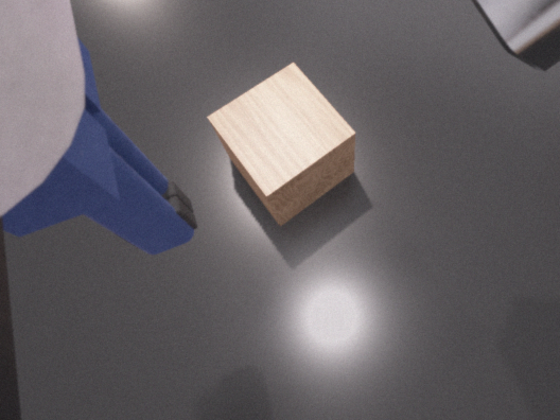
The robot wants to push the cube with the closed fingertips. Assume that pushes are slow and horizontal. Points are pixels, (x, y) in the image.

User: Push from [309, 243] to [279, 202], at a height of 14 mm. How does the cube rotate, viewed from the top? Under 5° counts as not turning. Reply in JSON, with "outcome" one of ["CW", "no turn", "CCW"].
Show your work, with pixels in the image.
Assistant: In the image, it goes mostly up.
The center of mass is at [286, 146]. Projected to the push's height, it's at [289, 155].
The push's line passes left of the center of mass.
Pushing up, left of the center of mass, turns it clockwise.
Answer: {"outcome": "CW"}
